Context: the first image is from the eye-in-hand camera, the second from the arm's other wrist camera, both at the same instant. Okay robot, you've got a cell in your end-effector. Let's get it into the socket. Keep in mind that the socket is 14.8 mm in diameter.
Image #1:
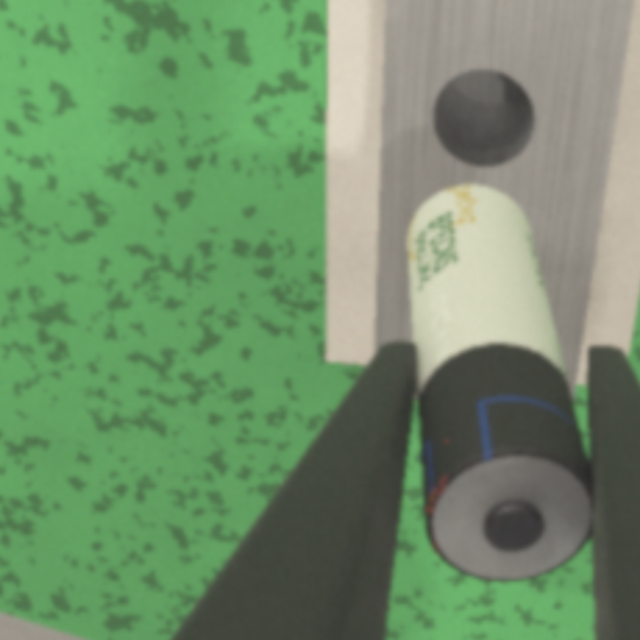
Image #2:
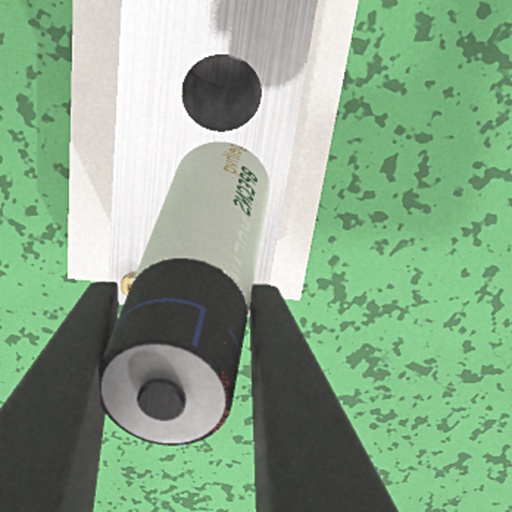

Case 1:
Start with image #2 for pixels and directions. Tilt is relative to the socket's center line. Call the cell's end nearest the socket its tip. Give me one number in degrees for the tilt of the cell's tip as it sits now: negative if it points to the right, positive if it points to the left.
-7°

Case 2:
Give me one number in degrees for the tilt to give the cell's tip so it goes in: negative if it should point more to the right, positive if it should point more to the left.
+7°

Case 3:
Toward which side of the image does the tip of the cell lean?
Right
